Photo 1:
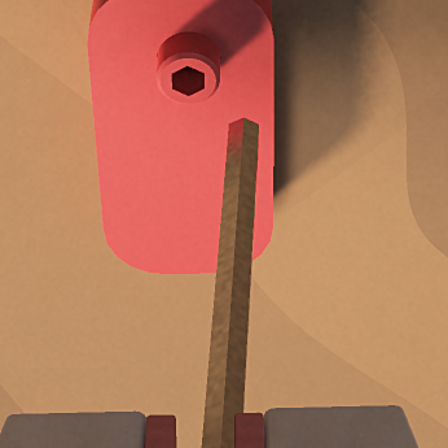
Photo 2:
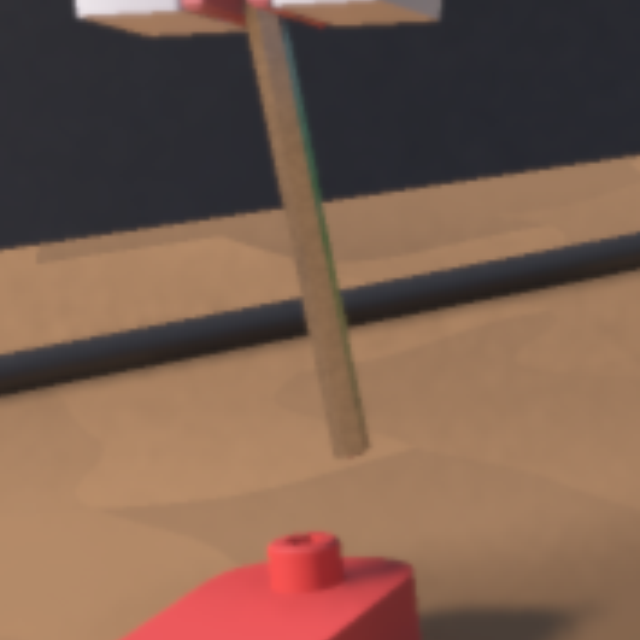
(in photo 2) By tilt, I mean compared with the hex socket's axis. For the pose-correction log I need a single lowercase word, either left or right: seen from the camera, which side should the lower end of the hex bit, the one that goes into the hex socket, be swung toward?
left

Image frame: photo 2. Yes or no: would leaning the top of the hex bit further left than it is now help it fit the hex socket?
no

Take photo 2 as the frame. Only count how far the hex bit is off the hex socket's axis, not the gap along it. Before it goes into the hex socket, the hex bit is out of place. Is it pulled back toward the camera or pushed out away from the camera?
Pulled back

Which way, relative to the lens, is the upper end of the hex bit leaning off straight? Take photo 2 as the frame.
Toward the lens

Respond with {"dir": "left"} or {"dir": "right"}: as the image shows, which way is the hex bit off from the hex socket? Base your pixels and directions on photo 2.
{"dir": "right"}
